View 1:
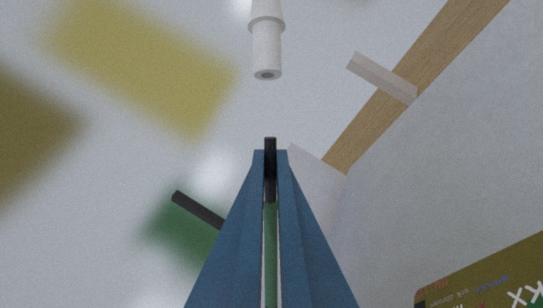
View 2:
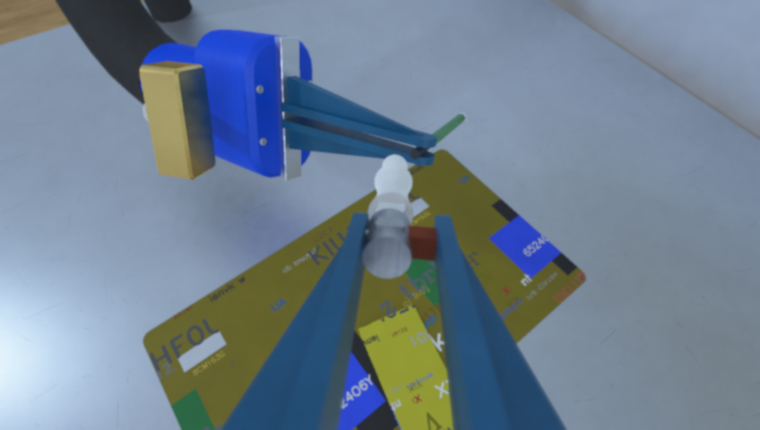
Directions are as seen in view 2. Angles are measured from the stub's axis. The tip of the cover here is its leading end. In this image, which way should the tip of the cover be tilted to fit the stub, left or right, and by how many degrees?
Right, 20 degrees
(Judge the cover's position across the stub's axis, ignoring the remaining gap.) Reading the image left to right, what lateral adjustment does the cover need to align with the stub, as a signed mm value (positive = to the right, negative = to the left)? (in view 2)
+0.9 mm
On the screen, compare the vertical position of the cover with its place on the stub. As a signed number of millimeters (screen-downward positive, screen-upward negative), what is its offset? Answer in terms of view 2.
-0.9 mm
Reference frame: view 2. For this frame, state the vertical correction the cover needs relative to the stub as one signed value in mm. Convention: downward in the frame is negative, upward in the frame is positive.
-0.9 mm
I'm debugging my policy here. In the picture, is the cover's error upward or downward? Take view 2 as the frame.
Upward
